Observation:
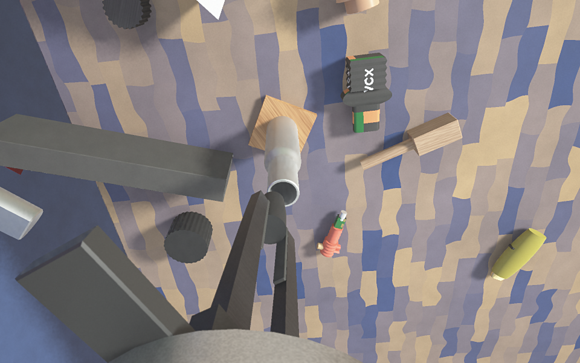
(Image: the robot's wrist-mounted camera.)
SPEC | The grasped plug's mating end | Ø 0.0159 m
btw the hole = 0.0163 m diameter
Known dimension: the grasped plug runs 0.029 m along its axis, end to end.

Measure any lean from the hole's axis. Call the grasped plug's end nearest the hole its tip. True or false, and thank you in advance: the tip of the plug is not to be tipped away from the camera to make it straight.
True
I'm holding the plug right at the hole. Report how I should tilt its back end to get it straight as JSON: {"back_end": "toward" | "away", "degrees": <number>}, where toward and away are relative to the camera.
{"back_end": "away", "degrees": 5}
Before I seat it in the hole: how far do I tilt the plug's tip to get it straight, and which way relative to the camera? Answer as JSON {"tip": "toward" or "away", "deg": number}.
{"tip": "toward", "deg": 5}
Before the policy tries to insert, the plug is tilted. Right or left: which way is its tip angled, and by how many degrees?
Right, 3 degrees
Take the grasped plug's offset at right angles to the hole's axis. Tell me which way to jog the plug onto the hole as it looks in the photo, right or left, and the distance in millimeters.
Right, 5.9 millimeters
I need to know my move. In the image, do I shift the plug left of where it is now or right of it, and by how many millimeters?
Right of it, 5.9 mm
